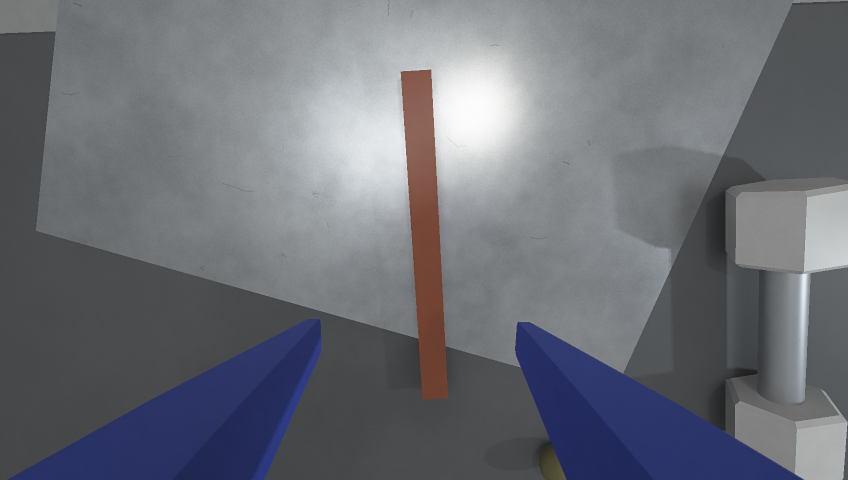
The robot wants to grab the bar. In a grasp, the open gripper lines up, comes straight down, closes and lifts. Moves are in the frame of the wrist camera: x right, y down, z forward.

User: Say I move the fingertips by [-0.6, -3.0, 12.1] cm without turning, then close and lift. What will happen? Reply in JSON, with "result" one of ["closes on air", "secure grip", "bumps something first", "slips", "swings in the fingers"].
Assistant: {"result": "secure grip"}

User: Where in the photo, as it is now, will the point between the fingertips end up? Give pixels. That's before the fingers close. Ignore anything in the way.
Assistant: [413, 246]

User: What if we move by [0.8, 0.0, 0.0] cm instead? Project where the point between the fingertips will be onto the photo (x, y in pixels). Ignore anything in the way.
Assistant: [441, 335]

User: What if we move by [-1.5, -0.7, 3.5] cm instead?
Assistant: [386, 299]
